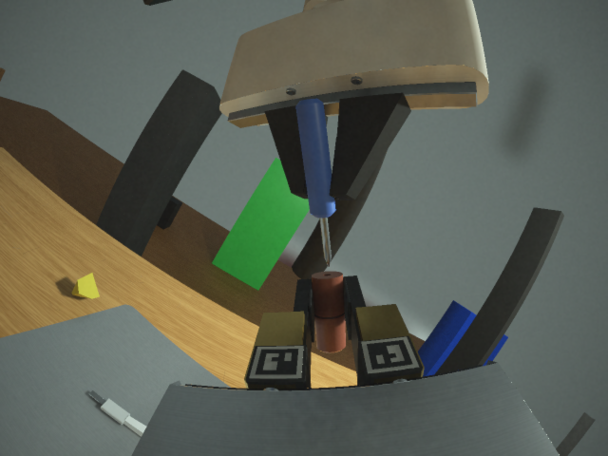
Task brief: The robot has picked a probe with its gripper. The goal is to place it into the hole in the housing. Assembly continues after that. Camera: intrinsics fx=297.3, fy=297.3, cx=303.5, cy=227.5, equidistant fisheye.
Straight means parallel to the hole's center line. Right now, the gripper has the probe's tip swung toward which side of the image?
Right
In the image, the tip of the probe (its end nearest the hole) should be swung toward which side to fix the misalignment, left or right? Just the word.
left
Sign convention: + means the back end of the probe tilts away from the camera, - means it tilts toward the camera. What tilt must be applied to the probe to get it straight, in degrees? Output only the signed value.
+16
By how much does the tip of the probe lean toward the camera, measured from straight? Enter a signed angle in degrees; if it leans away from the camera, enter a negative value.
-16°
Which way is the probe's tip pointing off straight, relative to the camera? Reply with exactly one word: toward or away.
away
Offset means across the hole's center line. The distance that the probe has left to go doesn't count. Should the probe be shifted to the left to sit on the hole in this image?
Yes
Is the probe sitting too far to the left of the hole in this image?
No
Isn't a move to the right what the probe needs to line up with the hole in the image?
No
